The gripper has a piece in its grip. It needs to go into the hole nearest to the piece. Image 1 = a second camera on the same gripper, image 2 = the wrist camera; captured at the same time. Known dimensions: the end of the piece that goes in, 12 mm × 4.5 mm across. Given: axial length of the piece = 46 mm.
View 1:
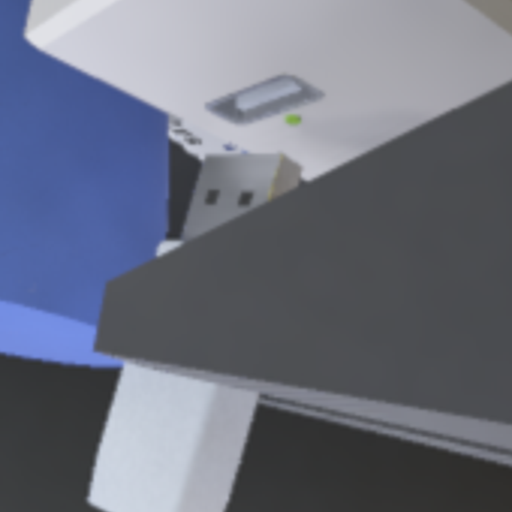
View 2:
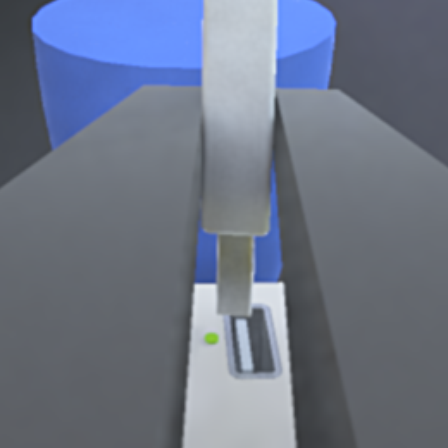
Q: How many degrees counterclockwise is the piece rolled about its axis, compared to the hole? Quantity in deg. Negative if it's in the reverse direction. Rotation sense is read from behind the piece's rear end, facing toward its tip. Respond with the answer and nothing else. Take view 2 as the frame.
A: -8.3
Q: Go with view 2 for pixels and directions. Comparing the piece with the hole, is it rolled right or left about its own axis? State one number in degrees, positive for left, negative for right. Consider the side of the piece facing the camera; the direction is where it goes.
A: +8.3
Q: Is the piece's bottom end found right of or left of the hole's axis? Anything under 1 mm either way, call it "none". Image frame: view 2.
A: Left
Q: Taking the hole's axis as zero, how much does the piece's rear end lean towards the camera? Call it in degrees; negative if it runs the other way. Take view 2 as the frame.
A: -9.1
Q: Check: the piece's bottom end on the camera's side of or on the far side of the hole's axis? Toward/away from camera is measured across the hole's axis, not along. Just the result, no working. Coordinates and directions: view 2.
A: Far side
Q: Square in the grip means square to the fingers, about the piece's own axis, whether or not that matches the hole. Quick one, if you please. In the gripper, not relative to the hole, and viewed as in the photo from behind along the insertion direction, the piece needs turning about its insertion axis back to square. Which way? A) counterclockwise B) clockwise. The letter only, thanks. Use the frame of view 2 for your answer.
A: A
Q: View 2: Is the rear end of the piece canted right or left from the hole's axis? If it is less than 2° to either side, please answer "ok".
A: ok
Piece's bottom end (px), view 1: [253, 159]
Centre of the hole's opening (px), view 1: [261, 101]
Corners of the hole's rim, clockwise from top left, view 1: [209, 106], [287, 77], [318, 95], [239, 122]
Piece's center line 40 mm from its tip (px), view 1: [160, 476]
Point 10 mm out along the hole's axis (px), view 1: [248, 180]
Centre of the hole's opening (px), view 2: [250, 338]
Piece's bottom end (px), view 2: [235, 293]
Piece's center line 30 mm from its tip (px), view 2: [241, 78]
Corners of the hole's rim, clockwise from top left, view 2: [228, 308], [264, 307], [276, 373], [235, 374]
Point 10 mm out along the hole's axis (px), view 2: [253, 279]
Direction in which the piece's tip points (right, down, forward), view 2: [0.00, 0.97, 0.25]
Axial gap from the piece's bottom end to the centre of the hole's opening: 6.1 mm
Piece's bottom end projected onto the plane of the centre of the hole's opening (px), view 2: [234, 328]
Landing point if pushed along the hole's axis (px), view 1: [261, 112]
